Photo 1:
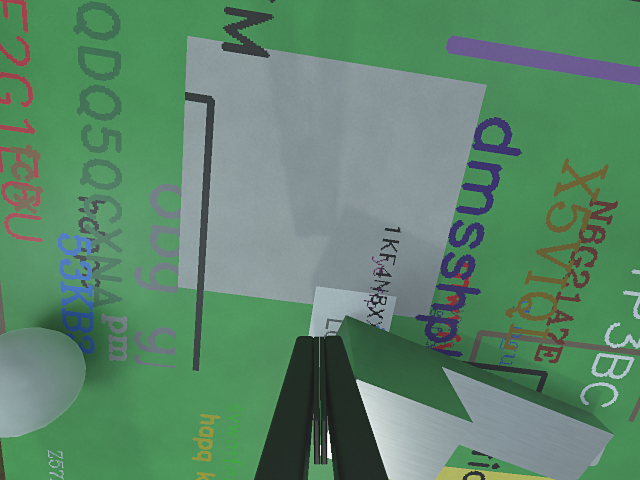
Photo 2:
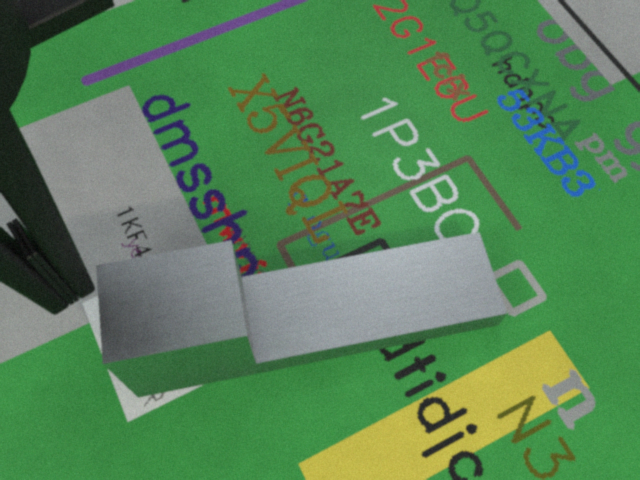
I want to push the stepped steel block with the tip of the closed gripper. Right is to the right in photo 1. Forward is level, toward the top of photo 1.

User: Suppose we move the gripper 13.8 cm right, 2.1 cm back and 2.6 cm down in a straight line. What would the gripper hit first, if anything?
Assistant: The stepped steel block
